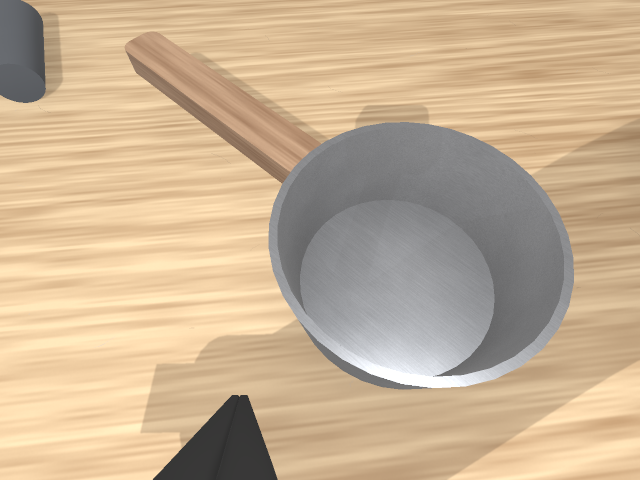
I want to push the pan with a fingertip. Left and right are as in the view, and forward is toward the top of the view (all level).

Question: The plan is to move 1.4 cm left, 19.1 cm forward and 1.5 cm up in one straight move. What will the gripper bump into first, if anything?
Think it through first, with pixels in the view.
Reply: Path of the gripper's tip: (240, 409) to (244, 62)
Height above the table: 1.6 cm to 3.1 cm
After 7.0 cm, a finger hits the pan at (273, 271).
Answer: The pan

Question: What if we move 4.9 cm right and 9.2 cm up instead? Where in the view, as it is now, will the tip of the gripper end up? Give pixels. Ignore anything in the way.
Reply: (414, 357)

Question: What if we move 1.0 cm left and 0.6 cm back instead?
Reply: (213, 426)

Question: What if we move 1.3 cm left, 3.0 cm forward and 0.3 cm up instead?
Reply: (217, 333)

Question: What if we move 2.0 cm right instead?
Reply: (291, 409)

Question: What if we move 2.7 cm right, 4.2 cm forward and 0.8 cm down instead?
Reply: (309, 314)

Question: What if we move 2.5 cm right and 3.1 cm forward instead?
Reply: (306, 333)
